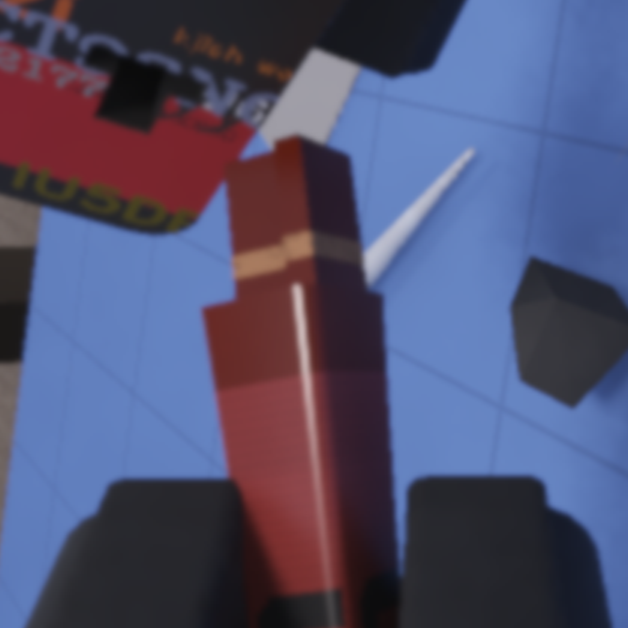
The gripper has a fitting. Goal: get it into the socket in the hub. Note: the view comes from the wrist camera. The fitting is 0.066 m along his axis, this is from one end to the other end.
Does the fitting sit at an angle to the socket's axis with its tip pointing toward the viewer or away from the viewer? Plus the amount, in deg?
toward, 16 degrees
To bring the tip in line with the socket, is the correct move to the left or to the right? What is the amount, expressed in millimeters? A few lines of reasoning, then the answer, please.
Tip at (280, 155), socket at (135, 96)
Gap along the axis ≈ 1.4 mm
Pushed straight in, it lands at (283, 136)
Its miss has a component of 153.1 px to the right
Scale that way ≈ 17.05 px/mm
Offset = 153.1 / 17.05 = 9.0 mm
Answer: left, 9.0 mm
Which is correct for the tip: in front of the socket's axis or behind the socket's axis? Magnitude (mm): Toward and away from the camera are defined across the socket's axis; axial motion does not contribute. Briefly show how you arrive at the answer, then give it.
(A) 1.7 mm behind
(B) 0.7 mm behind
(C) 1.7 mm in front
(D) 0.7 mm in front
Tip at (280, 155), socket at (135, 96)
Gap along the axis ≈ 1.4 mm
Pushed straight in, it lands at (283, 136)
Its miss has a component of 7.0 px away from the viewer
Scale that way ≈ 9.69 px/mm
Offset = 7.0 / 9.69 = 0.7 mm
Answer: B
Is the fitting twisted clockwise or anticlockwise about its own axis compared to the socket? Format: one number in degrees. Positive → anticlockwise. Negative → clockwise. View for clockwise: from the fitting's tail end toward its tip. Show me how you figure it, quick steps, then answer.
Across its tip, its midline runs from (236, 167) to (325, 142)
Matched to the socket, that would run from (262, 170) to (299, 139)
So it's rolled about 38° clockwise
Answer: -38
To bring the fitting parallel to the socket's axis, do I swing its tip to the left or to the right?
right
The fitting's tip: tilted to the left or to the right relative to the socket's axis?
left
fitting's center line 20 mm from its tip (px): (317, 502)
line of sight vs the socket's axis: 54 degrees
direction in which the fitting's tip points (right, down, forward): [-0.15, -0.94, 0.29]
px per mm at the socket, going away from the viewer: 10.0
